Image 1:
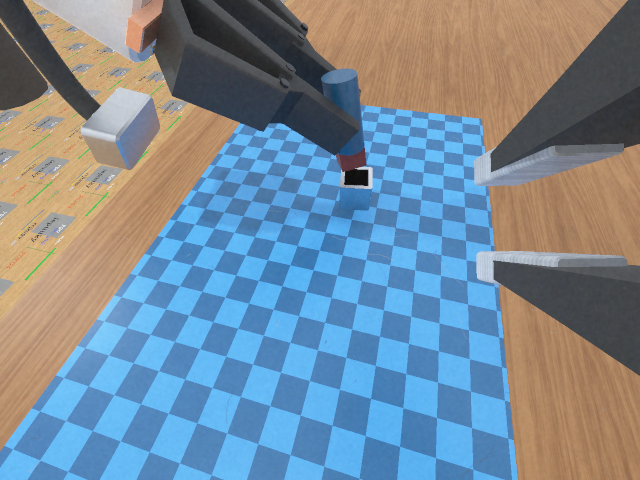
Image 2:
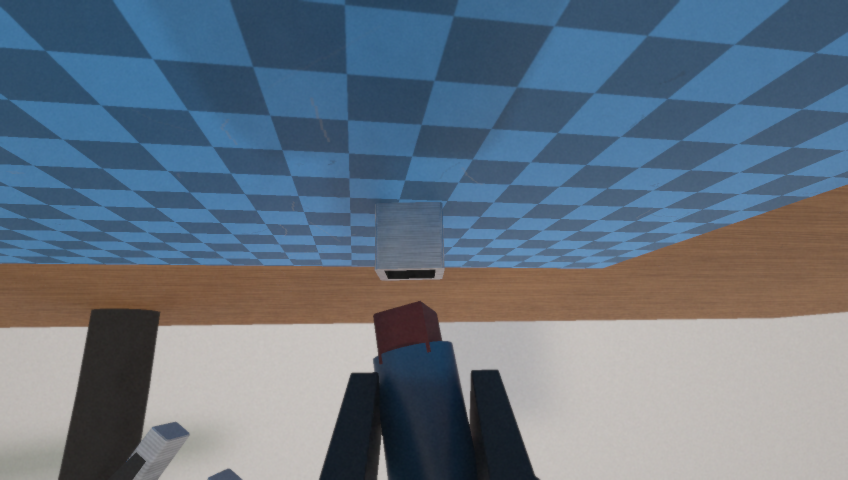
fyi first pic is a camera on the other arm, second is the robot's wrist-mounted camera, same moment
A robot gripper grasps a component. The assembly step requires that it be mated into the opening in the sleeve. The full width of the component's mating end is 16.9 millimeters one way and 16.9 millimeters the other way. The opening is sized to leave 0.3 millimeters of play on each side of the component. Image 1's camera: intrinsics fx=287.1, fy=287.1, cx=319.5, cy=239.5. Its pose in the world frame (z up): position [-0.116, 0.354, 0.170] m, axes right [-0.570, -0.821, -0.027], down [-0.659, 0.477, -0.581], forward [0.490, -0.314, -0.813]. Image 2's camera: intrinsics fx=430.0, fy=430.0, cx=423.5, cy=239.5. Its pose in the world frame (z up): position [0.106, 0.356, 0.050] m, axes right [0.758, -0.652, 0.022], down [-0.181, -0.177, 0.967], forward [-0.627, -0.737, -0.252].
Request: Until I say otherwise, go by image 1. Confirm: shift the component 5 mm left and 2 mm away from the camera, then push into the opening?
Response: Not yet. That move goes the wrong way. Swing the component's tail end 11° right and 9° toward the camera, pivoting on its tip. Roll it 18° clockwise, as seen from its tail end. Move the component 5 mm right and 2 mm away from the camera. Then push it straight in.

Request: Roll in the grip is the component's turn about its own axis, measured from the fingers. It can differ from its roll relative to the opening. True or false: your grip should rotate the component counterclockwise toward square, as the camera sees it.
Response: False

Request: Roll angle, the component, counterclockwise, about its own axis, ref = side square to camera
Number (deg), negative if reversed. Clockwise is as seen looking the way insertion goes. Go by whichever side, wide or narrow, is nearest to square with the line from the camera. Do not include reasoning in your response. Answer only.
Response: 11
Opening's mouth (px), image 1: [356, 177]
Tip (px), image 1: [351, 163]
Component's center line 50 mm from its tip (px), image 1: [340, 87]
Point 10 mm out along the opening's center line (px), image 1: [357, 166]
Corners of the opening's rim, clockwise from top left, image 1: [345, 168], [368, 169], [368, 186], [344, 184]
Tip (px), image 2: [405, 312]
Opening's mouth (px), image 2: [410, 274]
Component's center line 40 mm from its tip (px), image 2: [427, 440]
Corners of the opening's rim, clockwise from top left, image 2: [384, 270], [435, 269], [434, 278], [388, 279]
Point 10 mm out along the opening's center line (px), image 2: [411, 302]
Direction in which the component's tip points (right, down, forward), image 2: [-0.18, -0.89, 0.43]
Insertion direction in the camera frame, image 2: [-0.02, -0.97, 0.25]
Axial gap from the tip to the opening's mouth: 14 mm
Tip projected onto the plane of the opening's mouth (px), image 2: [405, 272]
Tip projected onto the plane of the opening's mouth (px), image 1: [350, 178]
